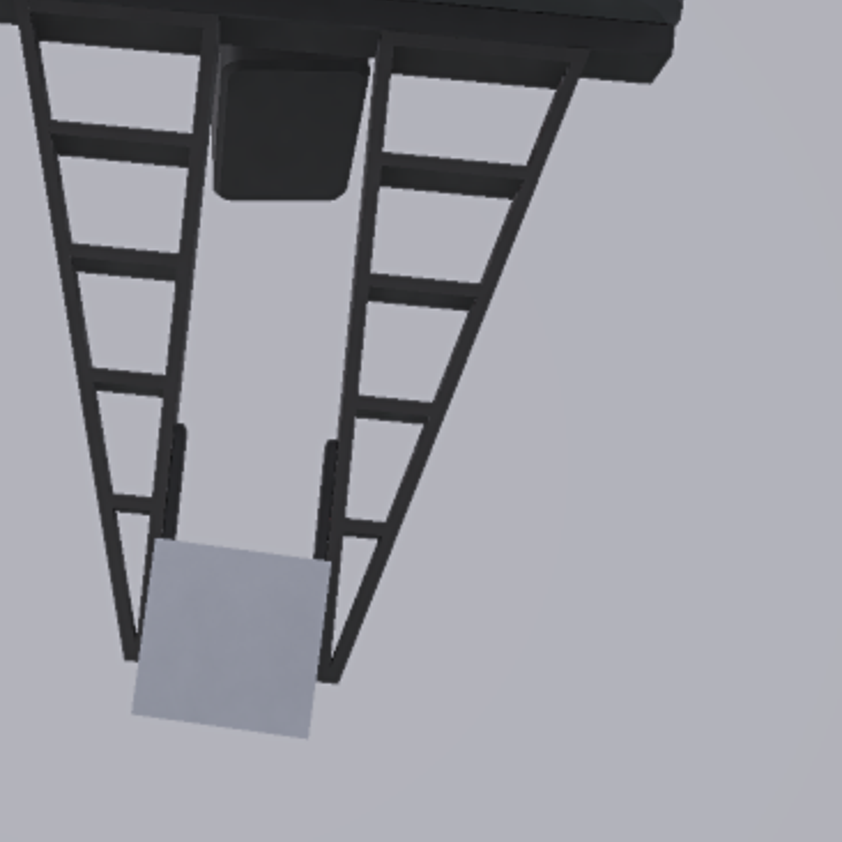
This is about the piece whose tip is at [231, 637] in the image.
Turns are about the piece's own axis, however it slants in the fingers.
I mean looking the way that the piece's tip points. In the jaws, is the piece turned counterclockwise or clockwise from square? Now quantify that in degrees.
counterclockwise, 2°
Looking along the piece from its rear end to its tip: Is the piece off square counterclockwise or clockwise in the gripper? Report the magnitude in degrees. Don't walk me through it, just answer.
counterclockwise, 2°
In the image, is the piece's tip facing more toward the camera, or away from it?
toward
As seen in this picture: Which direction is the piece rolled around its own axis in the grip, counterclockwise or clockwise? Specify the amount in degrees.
clockwise, 2°
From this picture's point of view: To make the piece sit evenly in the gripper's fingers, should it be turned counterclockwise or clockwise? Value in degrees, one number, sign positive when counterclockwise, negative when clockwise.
2
